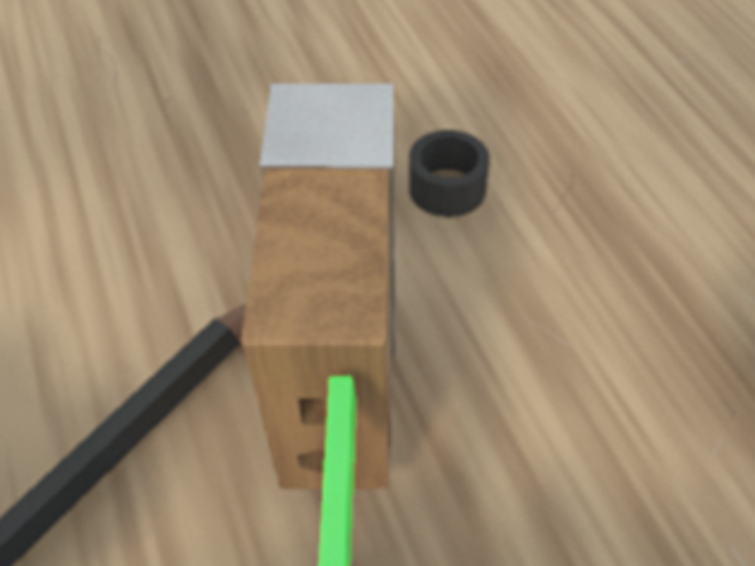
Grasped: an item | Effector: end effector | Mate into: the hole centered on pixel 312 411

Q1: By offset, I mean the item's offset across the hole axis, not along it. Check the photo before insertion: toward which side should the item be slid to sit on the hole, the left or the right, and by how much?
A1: The left, 5.1 mm
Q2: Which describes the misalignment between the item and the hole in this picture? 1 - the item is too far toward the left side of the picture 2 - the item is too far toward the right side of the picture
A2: 2
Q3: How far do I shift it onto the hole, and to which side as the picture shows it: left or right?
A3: 5.1 mm to the left
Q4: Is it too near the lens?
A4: Yes
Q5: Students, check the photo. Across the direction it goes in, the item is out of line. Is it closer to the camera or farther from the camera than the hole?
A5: Closer
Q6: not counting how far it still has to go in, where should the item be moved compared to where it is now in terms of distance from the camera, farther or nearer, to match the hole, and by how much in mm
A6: farther, 12.7 mm
